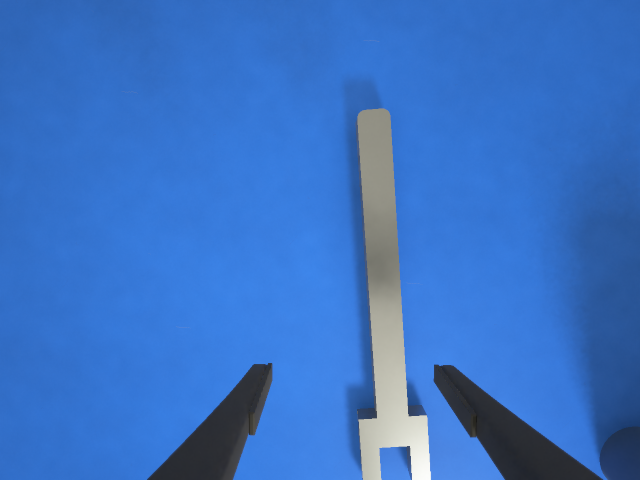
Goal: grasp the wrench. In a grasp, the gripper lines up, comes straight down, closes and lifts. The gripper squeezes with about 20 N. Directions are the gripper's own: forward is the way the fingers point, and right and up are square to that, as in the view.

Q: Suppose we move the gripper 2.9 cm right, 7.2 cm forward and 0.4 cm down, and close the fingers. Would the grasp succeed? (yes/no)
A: yes
